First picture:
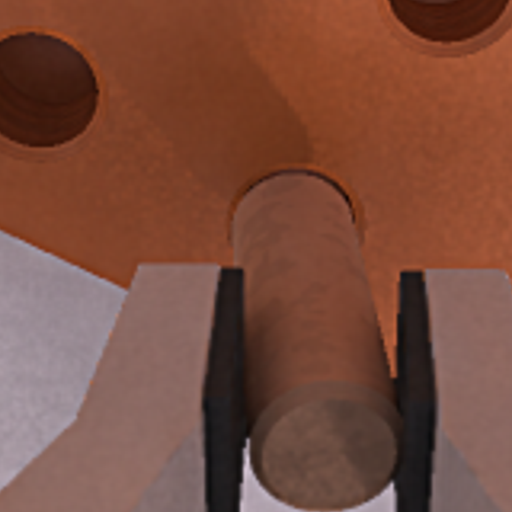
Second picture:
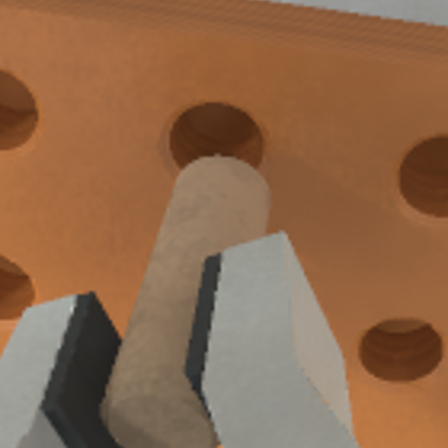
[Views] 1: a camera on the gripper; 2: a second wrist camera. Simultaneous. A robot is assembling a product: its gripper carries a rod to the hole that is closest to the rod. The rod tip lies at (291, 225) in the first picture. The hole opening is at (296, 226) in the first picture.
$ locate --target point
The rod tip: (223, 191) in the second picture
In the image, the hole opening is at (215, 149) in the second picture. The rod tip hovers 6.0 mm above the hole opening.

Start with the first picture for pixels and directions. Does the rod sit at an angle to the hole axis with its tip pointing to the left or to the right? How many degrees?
4° left

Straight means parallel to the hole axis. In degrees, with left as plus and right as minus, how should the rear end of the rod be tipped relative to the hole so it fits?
+4°

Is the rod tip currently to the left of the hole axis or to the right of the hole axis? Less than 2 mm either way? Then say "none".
none

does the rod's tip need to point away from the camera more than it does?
no

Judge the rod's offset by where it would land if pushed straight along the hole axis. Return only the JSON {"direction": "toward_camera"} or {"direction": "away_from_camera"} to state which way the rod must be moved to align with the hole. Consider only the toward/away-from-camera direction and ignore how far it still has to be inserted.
{"direction": "away_from_camera"}

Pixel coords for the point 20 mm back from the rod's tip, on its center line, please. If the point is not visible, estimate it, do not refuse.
(307, 318)

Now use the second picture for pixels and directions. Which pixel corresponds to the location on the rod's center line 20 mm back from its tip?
(197, 290)

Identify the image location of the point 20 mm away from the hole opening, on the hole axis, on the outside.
(195, 233)

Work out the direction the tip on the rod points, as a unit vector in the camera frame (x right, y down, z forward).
[0.15, -0.46, 0.88]

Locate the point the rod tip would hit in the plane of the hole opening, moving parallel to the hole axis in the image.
(228, 168)

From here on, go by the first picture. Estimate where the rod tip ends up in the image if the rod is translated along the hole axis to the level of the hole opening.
(291, 199)
